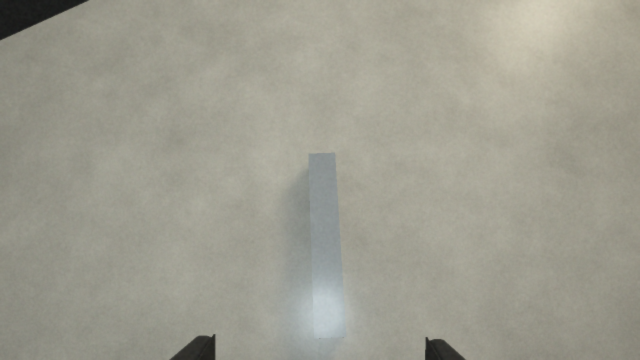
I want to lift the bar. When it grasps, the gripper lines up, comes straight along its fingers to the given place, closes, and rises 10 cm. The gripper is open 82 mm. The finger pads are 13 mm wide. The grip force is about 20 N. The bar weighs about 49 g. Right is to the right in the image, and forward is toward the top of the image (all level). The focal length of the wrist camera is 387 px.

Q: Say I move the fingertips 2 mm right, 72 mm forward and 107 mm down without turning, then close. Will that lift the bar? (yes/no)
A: yes

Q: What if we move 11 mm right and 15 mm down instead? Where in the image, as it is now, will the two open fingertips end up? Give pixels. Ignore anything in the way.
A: (250, 348) and (442, 351)
